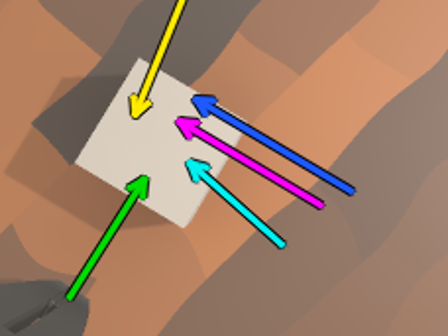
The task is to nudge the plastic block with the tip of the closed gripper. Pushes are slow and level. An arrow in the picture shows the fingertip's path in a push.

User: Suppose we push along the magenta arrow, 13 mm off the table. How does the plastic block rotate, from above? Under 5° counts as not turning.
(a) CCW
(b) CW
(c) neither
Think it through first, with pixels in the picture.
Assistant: The push goes from [320, 205] to [179, 121].
In the picture, it goes mostly left.
The center of mass is at [166, 144].
The push's line passes above the center of mass.
Pushing left, above the center of mass, turns it counterclockwise.
Answer: a
